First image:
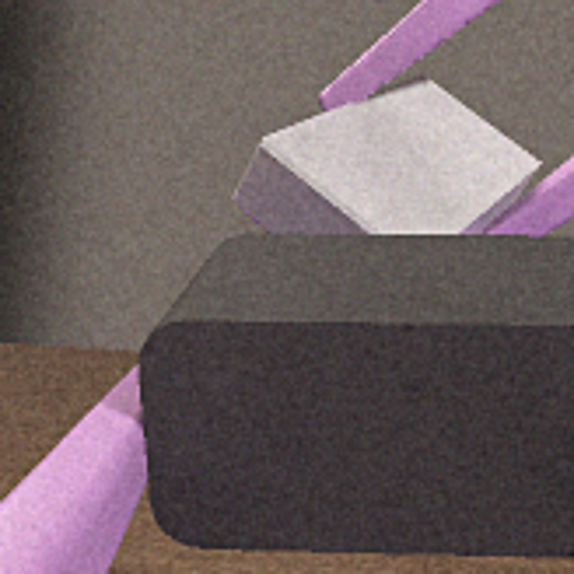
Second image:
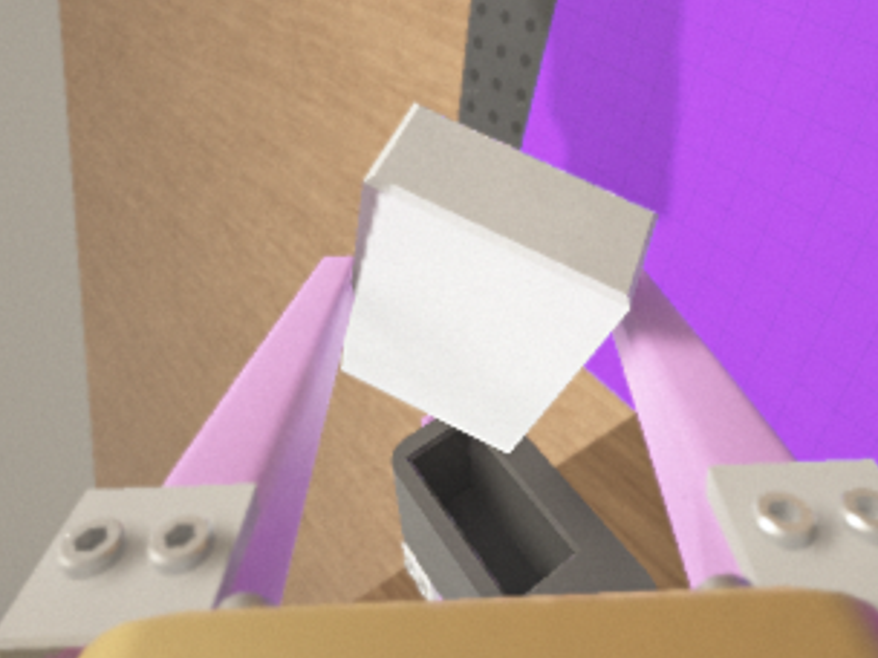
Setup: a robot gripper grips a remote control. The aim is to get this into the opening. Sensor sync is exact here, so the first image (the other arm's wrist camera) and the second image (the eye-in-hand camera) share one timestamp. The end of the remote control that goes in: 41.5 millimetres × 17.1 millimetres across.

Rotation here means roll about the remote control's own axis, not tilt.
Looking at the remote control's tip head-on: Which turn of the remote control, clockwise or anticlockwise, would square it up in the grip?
Clockwise
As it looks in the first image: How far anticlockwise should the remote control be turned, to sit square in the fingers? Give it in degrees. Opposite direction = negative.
-25
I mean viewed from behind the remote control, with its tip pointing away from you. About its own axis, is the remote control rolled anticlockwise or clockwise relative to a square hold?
Clockwise
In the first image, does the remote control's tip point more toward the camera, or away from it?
Toward
